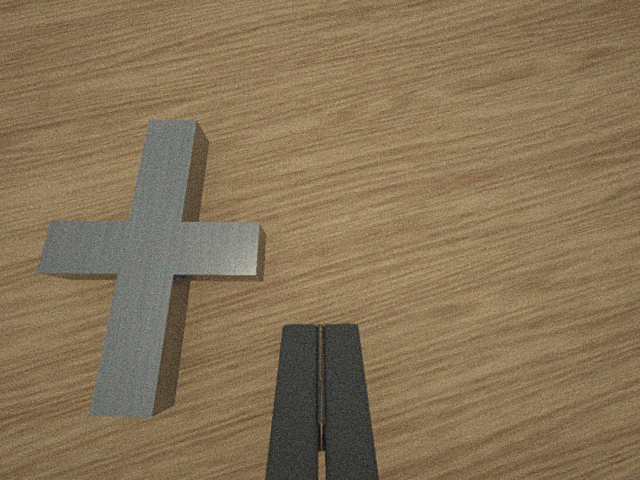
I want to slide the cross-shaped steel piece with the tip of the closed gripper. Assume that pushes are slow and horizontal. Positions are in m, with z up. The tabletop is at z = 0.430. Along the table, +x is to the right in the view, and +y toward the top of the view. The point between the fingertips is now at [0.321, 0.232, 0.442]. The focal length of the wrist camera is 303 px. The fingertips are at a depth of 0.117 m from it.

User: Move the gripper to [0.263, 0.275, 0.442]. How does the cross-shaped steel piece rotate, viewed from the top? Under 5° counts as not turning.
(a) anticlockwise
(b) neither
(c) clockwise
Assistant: a
